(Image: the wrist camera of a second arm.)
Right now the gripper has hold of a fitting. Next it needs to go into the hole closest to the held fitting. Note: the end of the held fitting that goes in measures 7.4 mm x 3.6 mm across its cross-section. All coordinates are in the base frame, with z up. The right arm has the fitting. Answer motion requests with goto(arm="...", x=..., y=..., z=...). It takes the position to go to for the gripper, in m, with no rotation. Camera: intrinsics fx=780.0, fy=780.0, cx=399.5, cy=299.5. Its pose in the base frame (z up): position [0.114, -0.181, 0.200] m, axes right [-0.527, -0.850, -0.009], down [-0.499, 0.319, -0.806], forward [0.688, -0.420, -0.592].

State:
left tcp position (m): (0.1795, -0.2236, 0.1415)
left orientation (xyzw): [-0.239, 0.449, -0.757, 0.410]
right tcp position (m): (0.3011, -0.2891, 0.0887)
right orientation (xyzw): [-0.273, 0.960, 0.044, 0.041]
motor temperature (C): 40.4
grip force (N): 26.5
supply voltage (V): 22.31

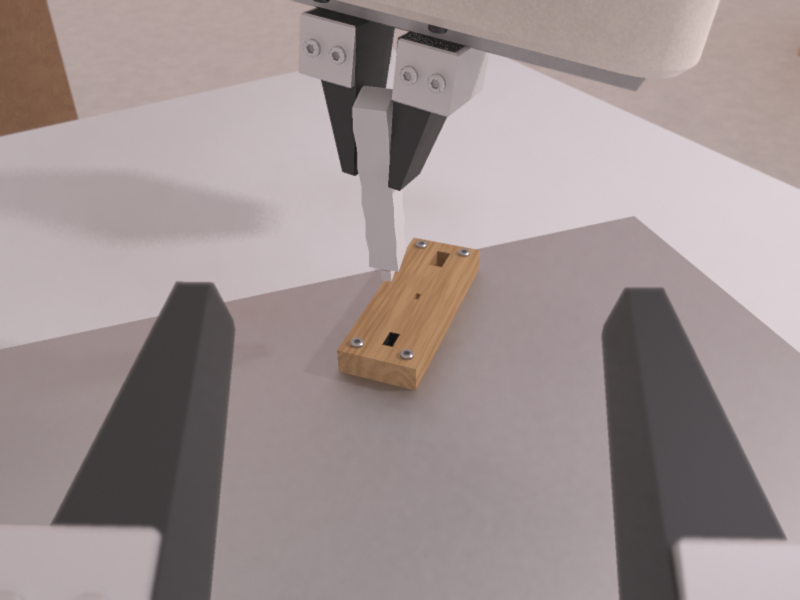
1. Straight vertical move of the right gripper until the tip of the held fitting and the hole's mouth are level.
goto(arm="right", x=0.3011, y=-0.2891, z=0.0632)
